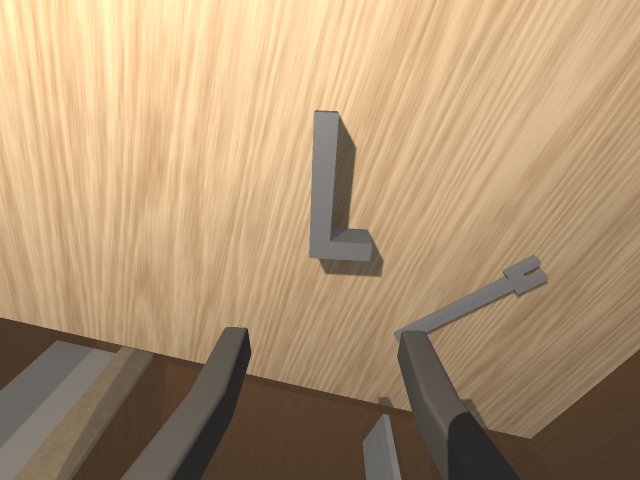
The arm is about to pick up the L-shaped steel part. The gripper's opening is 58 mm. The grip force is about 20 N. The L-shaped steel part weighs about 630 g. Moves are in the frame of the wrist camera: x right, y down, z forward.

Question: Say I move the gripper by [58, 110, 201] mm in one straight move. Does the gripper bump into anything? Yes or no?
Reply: No
